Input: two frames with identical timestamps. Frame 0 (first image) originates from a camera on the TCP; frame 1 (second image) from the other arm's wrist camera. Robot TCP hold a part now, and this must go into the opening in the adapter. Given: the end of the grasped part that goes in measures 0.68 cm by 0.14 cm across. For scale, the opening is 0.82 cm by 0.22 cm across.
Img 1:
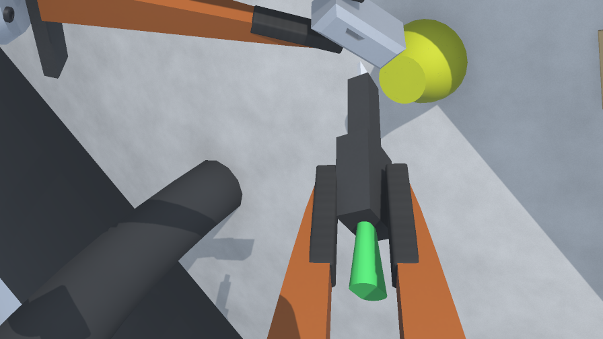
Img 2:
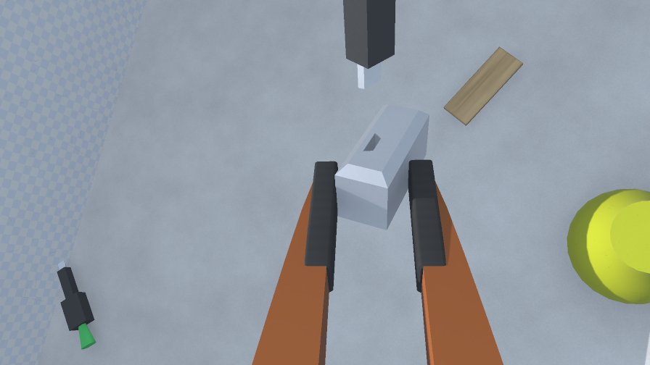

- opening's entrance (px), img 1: (354, 35)
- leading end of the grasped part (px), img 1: (362, 68)
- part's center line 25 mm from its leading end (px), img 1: (364, 128)
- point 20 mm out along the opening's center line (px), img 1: (356, 78)
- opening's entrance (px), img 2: (373, 142)
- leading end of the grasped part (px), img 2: (370, 83)
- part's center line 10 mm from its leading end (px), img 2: (370, 44)
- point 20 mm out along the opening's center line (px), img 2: (373, 70)
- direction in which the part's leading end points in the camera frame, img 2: [0.07, 0.74, 0.67]
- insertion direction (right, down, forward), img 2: [0.06, 0.76, 0.64]
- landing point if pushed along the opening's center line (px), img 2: (370, 137)
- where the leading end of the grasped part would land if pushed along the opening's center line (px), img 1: (360, 35)
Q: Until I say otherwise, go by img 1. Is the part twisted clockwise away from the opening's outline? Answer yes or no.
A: Yes
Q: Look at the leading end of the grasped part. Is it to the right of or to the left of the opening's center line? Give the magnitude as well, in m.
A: right, 0.0023 m
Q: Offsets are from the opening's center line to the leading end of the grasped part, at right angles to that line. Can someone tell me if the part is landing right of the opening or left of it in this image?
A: It's landing right of it.
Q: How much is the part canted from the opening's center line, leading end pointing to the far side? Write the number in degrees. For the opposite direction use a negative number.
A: +2
